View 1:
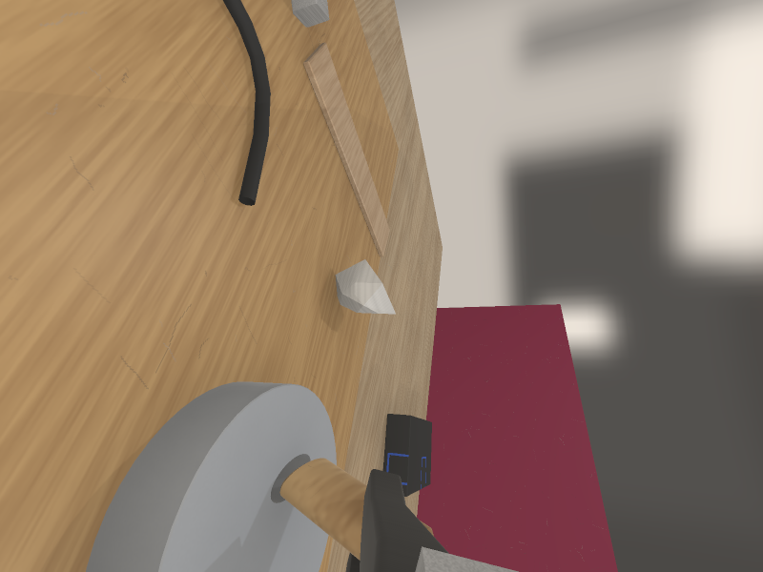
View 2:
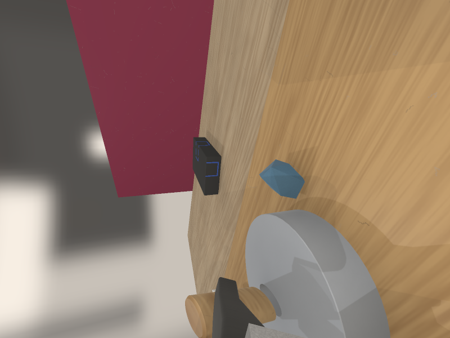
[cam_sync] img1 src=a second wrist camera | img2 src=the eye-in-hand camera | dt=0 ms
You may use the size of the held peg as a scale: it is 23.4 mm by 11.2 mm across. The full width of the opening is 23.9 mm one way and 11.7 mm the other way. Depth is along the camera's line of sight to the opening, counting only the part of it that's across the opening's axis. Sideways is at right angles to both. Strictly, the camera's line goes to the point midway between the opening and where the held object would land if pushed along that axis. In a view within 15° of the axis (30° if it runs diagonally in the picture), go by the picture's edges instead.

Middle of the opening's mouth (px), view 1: (292, 476)
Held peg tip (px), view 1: (304, 475)
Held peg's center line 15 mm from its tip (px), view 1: (336, 498)
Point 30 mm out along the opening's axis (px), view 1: (373, 489)
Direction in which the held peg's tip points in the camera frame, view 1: [-0.82, -0.21, 0.53]
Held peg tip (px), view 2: (262, 302)
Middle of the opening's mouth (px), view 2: (269, 299)
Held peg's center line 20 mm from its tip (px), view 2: (235, 307)
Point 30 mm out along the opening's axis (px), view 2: (221, 313)
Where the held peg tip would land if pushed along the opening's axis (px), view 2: (269, 300)
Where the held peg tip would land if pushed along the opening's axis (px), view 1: (292, 473)
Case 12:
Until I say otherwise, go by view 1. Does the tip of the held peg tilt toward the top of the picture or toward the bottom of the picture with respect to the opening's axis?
Up
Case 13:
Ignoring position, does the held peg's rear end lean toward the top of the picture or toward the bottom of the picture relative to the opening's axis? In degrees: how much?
20° down
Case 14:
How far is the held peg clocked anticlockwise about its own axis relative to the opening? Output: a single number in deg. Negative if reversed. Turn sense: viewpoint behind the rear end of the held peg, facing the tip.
-5
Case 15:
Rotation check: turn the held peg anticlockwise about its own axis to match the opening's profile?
Yes
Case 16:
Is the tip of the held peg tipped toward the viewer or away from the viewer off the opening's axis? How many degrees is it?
4° away
